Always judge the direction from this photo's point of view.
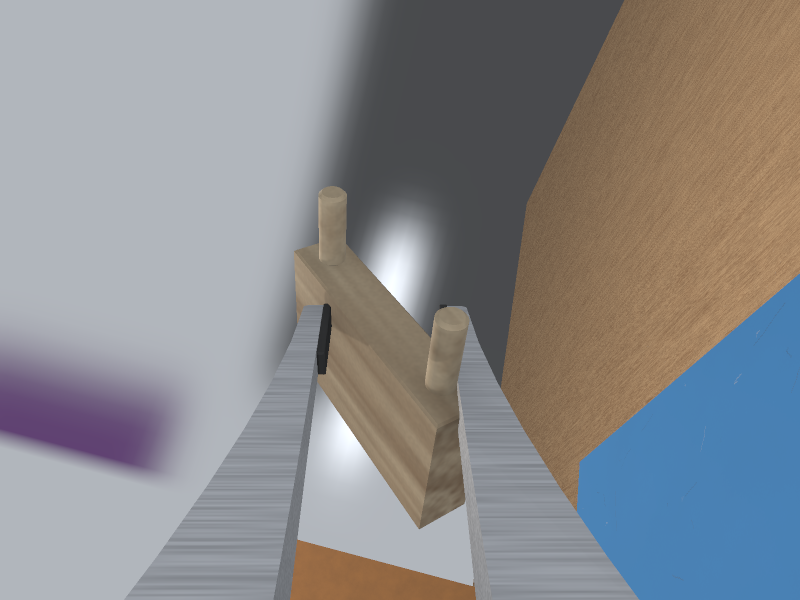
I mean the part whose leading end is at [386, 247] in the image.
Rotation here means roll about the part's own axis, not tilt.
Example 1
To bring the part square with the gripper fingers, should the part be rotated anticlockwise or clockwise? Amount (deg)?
Clockwise, 32°
